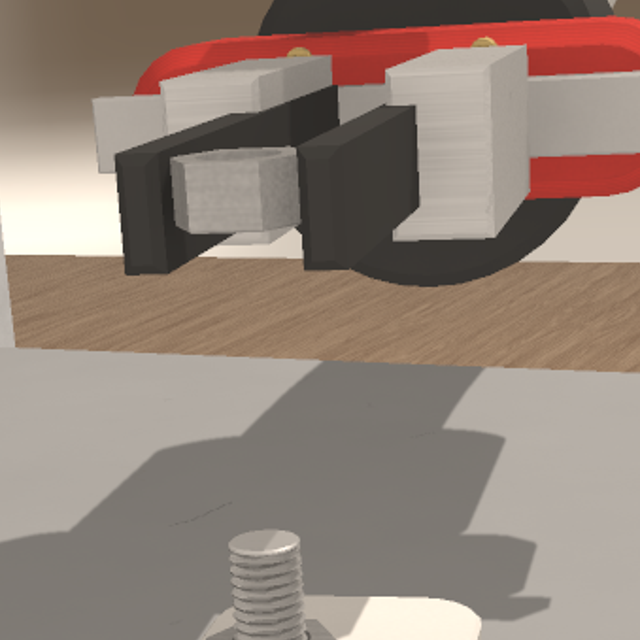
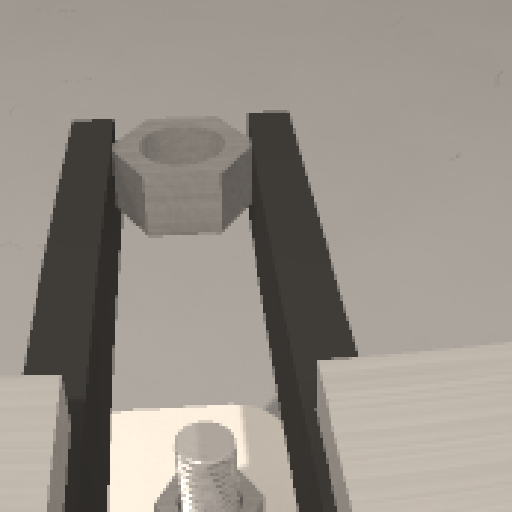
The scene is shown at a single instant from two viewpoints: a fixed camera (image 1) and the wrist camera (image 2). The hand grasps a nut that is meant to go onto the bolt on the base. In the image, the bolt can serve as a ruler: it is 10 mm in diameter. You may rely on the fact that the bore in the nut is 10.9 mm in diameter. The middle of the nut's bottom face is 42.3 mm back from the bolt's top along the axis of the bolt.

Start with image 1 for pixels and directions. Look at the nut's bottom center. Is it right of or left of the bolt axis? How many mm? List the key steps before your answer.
Bottom at (243, 223), bolt at (264, 540)
Gap along the axis ≈ 42.3 mm
Pushed straight on, it lands at (266, 542)
Its miss has a component of 2.0 px right
Scale that way ≈ 7.49 px/mm
Offset = 2.0 / 7.49 = 0.3 mm
Final answer: right, 0.3 mm
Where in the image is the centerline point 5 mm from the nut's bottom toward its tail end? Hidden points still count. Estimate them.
(240, 183)
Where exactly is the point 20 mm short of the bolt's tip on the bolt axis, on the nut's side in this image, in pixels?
(253, 394)
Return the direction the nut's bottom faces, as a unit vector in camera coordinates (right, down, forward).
[0.06, 0.95, 0.31]
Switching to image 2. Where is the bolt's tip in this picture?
(204, 441)
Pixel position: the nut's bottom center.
(184, 203)
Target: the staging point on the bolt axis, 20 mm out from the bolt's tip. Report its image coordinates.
(197, 342)
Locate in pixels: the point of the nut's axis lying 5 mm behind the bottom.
(183, 169)
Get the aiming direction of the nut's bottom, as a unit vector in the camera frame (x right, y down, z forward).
[-0.03, 0.90, 0.44]
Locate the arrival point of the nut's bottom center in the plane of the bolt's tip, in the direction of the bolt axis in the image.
(200, 437)
